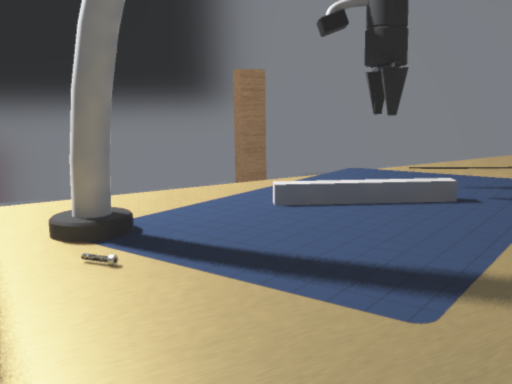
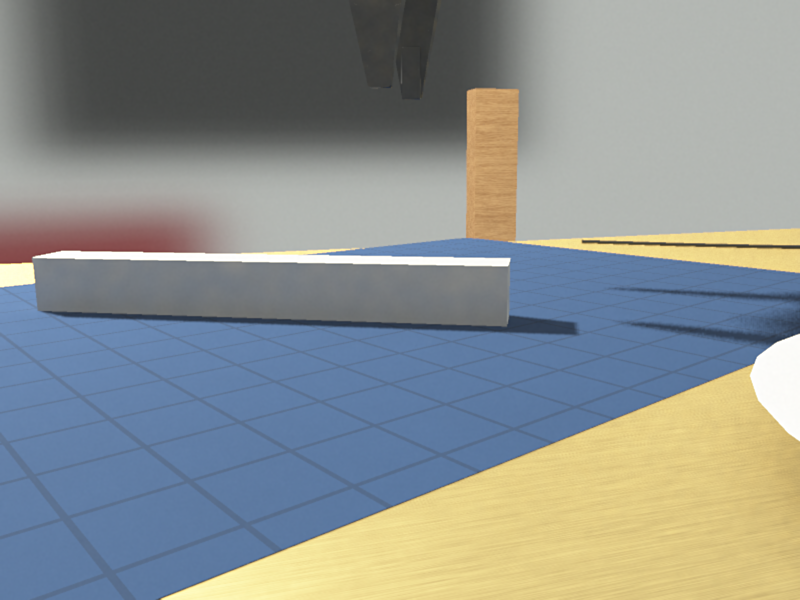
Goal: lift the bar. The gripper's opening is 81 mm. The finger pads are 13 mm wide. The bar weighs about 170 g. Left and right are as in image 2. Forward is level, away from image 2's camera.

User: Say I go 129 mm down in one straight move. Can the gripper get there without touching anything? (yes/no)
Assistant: no
